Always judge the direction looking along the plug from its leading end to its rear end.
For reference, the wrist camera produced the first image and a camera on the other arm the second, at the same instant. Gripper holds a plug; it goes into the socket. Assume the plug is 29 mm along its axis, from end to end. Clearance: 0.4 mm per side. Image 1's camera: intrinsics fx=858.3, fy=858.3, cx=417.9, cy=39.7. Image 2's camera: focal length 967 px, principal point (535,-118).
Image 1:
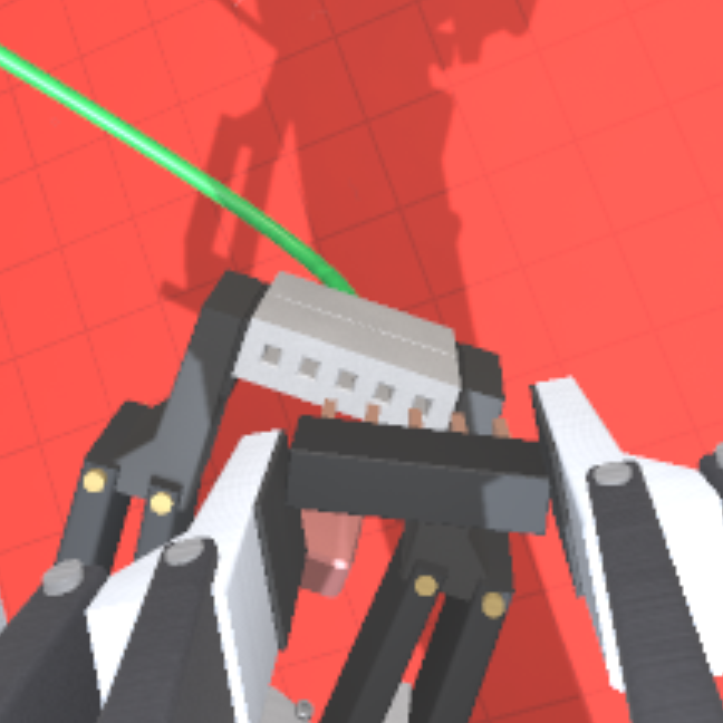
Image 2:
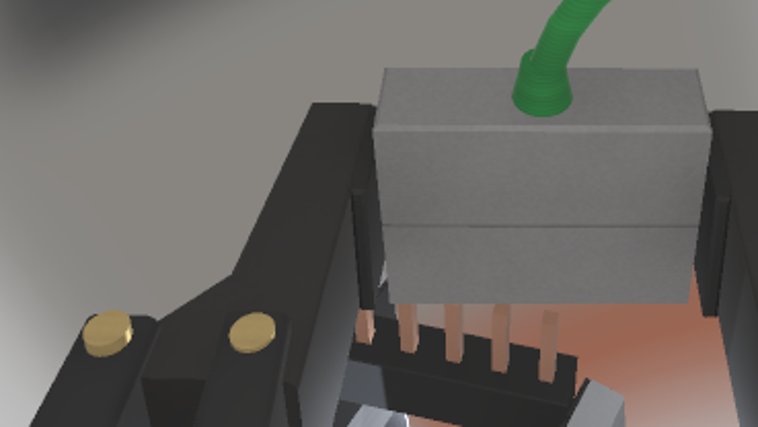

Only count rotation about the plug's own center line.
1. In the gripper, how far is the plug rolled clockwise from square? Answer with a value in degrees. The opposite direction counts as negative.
-17
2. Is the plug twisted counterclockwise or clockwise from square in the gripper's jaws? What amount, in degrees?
counterclockwise, 17°
